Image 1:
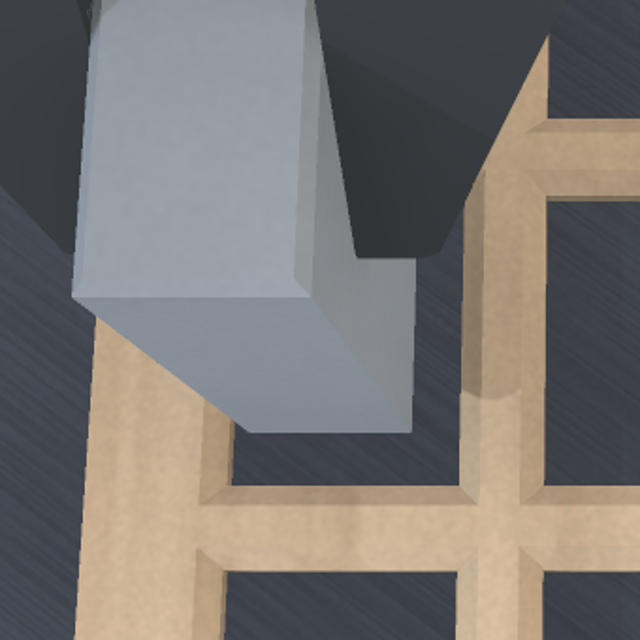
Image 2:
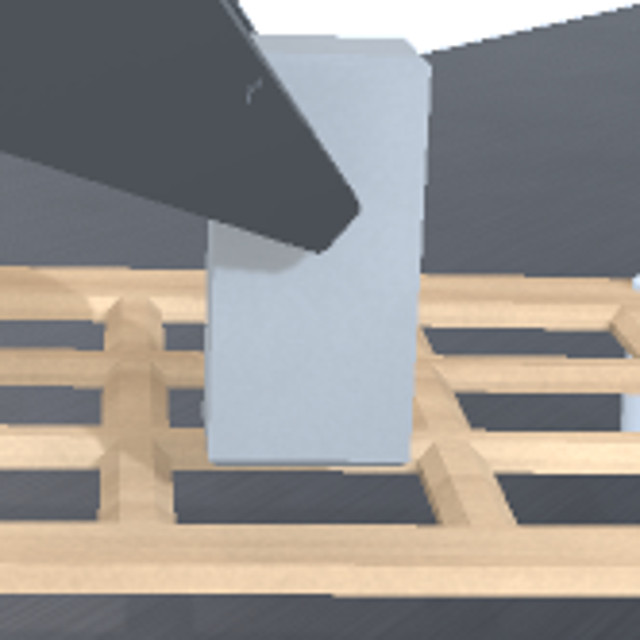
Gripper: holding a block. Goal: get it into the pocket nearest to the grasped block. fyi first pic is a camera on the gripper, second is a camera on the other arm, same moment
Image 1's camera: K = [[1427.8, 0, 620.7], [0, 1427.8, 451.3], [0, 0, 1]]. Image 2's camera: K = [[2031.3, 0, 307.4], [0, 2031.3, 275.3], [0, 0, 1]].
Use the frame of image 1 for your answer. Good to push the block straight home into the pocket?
Yes. It's lined up and straight, so push it straight in.
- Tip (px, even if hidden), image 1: (336, 320)
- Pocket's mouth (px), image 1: (345, 334)
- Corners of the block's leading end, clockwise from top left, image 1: (272, 218), (409, 218), (403, 424), (262, 424)
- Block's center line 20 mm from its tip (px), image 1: (283, 245)
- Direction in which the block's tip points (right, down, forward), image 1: [0.00, 0.18, 0.98]
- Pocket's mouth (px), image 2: (304, 479)
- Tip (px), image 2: (303, 445)
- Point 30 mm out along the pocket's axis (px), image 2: (316, 197)
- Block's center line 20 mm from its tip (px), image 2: (310, 258)
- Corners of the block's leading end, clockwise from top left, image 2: (211, 425), (385, 426), (400, 466), (216, 466)
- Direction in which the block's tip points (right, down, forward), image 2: [-0.04, 0.96, 0.26]
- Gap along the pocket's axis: 3.7 mm
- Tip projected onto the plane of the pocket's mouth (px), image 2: (301, 479)
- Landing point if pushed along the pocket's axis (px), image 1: (344, 331)
